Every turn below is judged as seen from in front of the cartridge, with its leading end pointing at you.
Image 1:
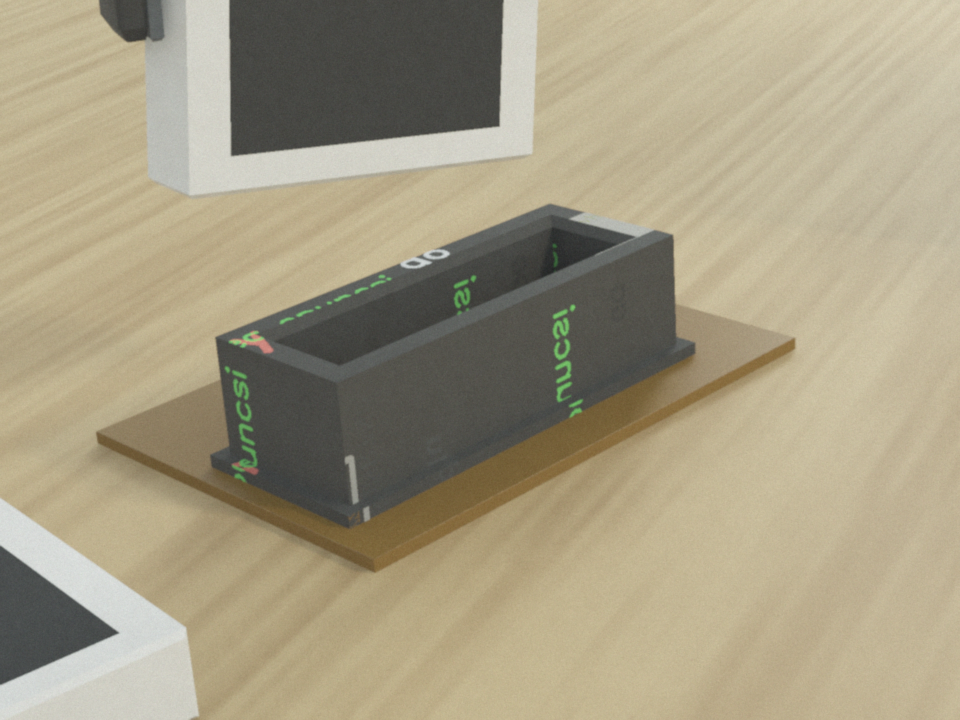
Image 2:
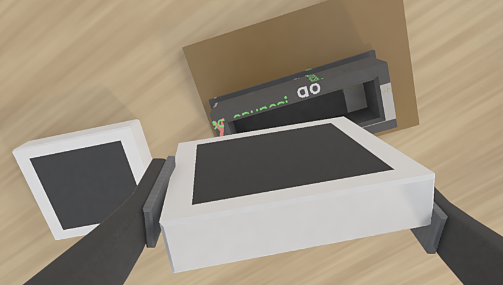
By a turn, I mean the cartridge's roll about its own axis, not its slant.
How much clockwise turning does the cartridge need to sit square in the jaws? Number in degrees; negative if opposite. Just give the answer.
-10
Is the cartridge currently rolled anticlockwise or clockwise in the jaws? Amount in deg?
10° clockwise
